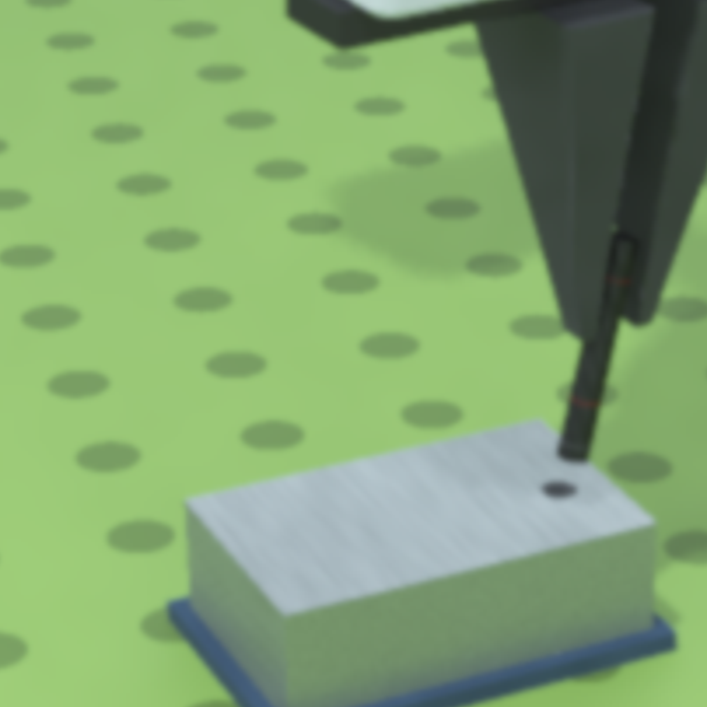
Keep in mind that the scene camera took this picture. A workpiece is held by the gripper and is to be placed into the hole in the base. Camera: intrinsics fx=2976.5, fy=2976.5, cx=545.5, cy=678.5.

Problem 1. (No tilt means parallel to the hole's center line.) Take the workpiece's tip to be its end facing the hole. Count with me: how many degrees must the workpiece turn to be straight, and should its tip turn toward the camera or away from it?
8 degrees, away from the camera.
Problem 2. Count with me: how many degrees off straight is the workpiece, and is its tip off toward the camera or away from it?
8 degrees, toward the camera.
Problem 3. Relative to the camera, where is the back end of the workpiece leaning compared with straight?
Away from the camera
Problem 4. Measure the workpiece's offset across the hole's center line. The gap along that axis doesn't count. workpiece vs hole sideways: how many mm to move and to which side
1.9 mm, left
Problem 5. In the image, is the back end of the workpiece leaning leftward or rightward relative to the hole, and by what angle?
Rightward, 11°
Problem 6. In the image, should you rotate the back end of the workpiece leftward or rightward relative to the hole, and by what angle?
Leftward, 11°
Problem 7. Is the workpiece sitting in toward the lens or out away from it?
in
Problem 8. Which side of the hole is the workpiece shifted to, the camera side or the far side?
The camera side, 6.0 mm.
